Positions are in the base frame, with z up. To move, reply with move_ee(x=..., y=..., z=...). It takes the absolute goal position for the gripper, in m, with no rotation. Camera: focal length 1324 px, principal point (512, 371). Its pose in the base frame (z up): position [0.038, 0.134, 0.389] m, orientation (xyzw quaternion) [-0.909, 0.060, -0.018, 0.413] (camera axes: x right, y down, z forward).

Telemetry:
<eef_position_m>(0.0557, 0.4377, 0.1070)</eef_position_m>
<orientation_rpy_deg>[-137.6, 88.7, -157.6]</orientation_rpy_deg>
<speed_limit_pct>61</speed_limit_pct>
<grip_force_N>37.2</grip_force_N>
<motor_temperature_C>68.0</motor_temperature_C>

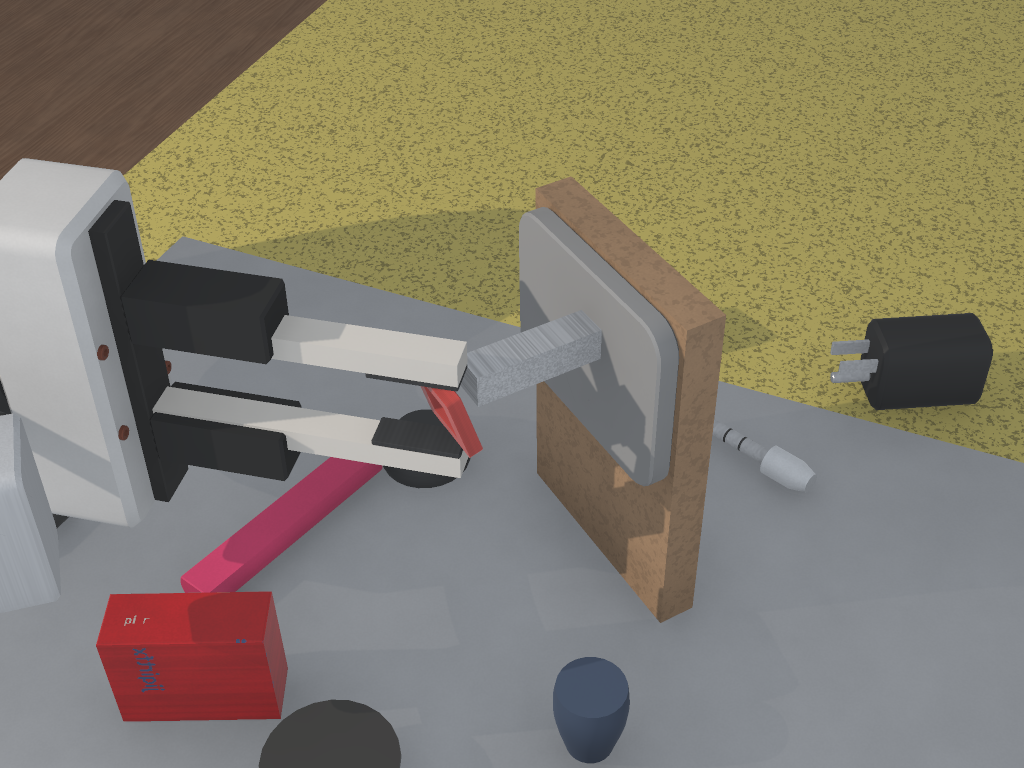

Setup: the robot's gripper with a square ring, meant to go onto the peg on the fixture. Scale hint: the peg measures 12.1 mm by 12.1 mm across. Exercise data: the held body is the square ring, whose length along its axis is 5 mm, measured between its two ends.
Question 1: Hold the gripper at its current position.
move_ee(x=0.0557, y=0.4377, z=0.1070)
